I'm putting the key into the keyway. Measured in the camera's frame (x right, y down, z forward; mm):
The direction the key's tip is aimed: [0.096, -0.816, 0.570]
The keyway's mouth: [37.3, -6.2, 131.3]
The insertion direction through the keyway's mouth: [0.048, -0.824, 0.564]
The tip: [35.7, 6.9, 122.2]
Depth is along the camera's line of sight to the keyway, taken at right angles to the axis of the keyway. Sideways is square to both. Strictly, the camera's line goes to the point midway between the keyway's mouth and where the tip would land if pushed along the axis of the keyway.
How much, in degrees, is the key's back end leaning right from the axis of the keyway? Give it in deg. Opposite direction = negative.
-2.5
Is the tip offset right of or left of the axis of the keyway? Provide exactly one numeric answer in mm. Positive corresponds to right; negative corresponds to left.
-1
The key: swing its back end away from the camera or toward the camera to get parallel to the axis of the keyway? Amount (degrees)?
1.3 deg away
